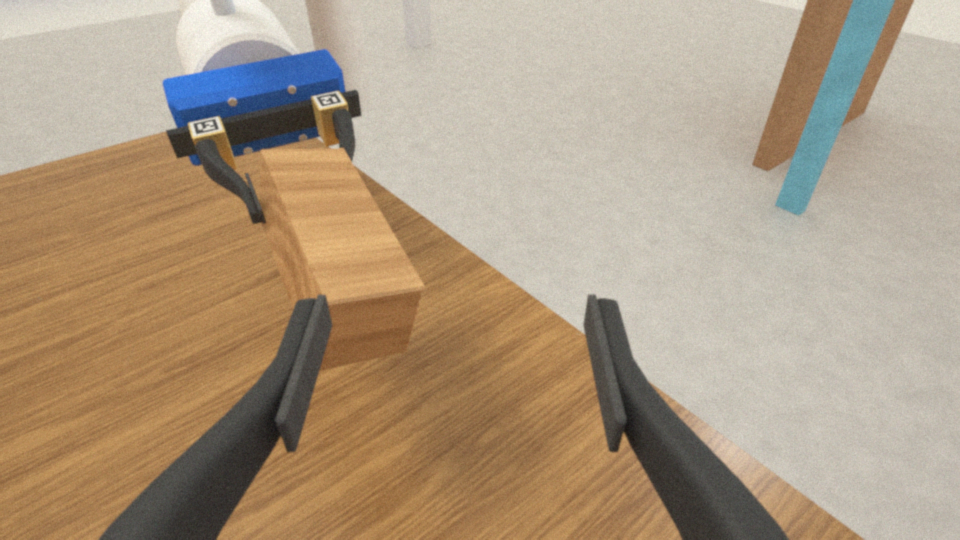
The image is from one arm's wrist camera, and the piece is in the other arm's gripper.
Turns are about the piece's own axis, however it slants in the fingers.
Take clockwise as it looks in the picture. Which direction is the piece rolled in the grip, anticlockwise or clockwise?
Clockwise
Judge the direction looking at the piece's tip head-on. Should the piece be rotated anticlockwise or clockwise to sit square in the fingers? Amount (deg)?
14.8 degrees anticlockwise
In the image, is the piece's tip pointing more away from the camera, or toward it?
Toward
